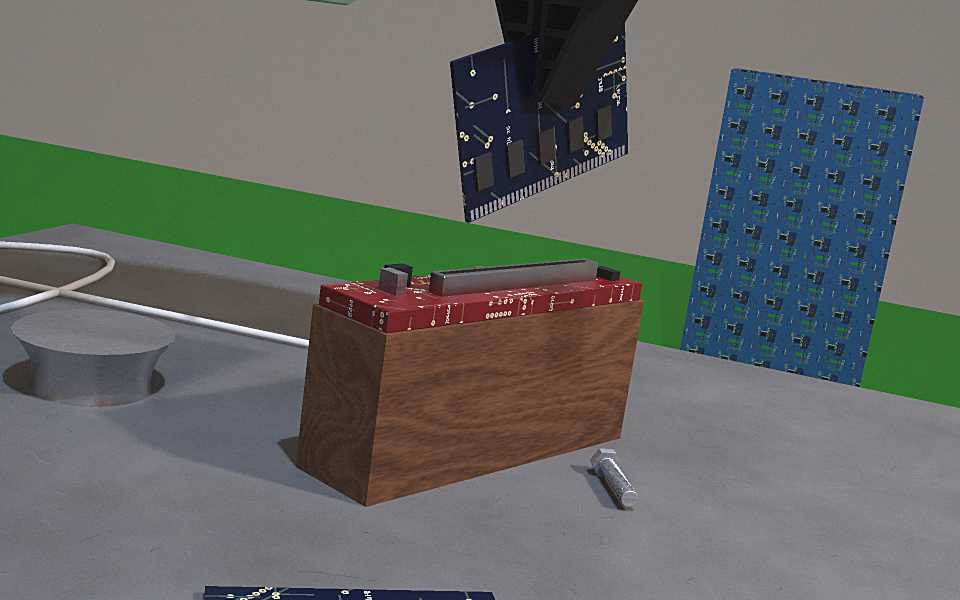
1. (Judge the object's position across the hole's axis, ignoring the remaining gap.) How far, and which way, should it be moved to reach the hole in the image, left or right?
6.4 mm left

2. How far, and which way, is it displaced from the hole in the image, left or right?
6.4 mm right

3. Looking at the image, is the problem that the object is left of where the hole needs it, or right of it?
It's right of it.

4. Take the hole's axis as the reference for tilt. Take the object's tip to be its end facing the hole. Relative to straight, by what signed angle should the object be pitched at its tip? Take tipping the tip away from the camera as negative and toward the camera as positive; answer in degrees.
+15°

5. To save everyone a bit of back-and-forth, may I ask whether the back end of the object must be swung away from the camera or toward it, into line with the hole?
Away

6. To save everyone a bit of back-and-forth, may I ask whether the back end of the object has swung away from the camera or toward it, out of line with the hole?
Toward

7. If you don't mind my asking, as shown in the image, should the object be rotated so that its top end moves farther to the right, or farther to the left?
Its top end should move 11° farther to the right.

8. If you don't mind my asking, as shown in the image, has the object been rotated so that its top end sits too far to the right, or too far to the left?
Its top end sits 11° too far to the left.

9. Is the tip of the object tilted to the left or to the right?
The tip is tilted to the right.

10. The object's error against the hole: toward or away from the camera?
Toward

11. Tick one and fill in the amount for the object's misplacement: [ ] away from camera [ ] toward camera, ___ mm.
Toward camera, 4.5 mm

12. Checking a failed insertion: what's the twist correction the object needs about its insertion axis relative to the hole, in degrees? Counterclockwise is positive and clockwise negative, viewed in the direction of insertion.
4°

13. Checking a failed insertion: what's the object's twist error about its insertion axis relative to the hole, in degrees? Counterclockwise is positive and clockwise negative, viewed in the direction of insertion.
-4°
